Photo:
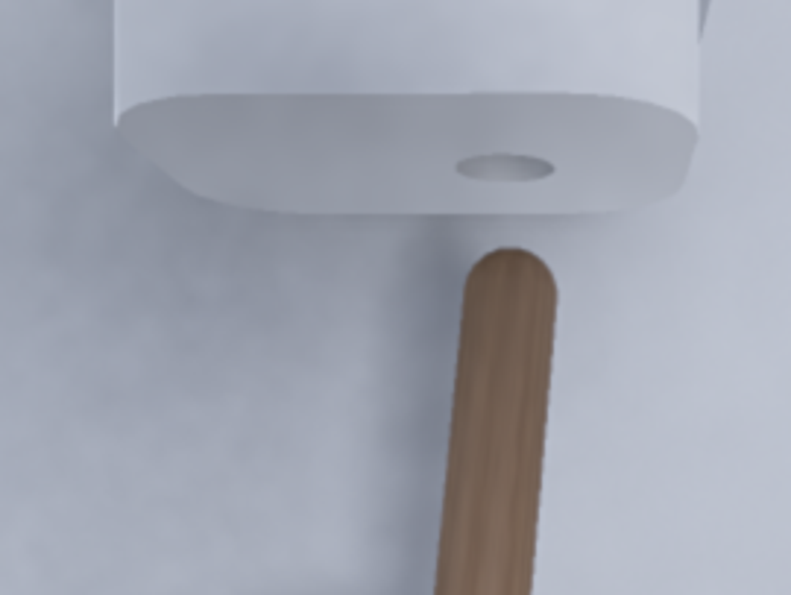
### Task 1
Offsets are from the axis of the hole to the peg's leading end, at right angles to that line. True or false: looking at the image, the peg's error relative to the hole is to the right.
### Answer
True
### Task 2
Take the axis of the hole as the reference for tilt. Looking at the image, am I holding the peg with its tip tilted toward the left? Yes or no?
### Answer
No
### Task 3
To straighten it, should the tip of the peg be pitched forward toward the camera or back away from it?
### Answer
The tip should be pitched forward toward the camera.
